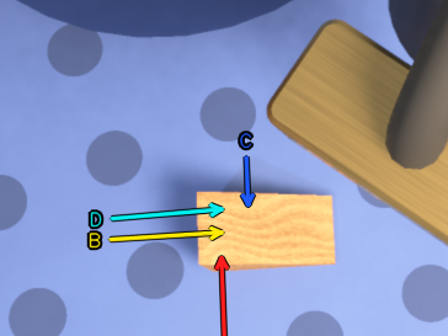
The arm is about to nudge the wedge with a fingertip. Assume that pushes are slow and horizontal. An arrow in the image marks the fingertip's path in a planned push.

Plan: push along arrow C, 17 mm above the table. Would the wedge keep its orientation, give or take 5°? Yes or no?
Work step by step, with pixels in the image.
The push goes from [246, 157] to [248, 204].
In the image, it goes mostly down.
The center of mass is at [252, 232].
The push's line passes through the center of mass.
Pushing down, through the center of mass, slides it with almost no turn.
Answer: Yes
